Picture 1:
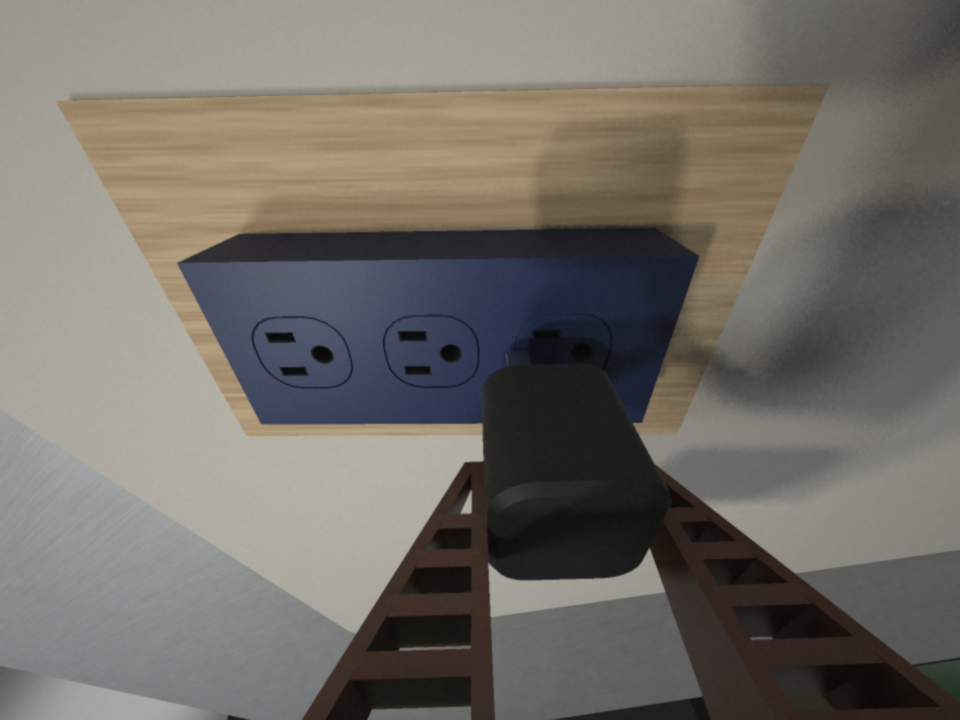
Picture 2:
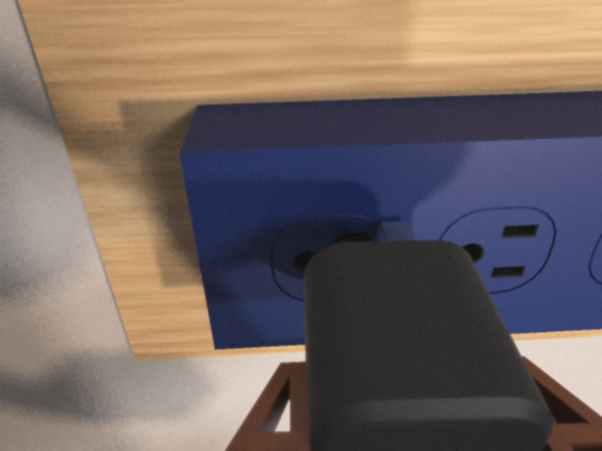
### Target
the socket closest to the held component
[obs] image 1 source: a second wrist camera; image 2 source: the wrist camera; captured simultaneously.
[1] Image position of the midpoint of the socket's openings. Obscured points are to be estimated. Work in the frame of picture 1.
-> (562, 352)
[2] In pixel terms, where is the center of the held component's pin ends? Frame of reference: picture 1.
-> (532, 370)
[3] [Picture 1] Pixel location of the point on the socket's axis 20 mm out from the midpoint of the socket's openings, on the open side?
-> (576, 395)
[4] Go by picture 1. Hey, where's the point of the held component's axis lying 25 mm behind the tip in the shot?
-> (546, 428)
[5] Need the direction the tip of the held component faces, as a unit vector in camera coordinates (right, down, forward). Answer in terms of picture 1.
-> [-0.02, -0.57, 0.82]
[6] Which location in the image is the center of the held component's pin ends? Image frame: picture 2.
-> (370, 246)
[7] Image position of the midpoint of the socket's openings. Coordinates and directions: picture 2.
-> (331, 260)
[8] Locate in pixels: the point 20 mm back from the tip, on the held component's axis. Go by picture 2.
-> (384, 306)
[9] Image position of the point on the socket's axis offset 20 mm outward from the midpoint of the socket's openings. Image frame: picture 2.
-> (341, 320)
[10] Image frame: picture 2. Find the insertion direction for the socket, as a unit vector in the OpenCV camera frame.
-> [-0.05, -0.56, 0.83]
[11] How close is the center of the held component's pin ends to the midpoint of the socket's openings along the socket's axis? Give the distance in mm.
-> 2 mm
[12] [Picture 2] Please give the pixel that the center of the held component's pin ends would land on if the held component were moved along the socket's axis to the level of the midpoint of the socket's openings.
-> (369, 242)
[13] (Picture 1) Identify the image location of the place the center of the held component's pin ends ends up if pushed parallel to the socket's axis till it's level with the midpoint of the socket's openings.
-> (531, 366)
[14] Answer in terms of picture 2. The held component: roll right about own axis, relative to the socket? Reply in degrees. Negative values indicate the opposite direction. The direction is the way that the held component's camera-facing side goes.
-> 0
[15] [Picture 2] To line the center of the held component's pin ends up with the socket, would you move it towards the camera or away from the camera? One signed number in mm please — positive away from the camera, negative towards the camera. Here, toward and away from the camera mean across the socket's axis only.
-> 3
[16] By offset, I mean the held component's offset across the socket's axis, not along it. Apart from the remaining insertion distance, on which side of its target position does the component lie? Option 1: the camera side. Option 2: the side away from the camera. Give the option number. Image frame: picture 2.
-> 1
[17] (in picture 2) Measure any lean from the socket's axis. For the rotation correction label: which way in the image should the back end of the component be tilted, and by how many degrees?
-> Right, 2°
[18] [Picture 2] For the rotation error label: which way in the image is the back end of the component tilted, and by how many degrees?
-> Left, 2°
